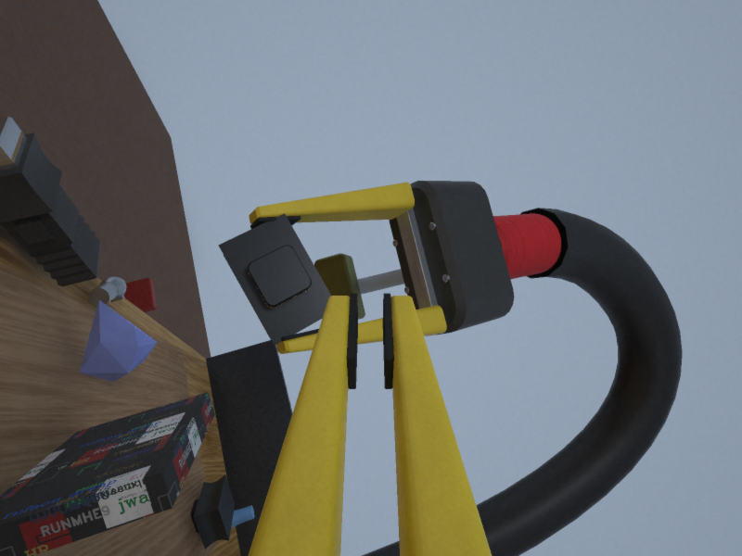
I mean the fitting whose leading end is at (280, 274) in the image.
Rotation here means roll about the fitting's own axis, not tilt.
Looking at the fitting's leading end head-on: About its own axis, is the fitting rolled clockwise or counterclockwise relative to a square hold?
counterclockwise
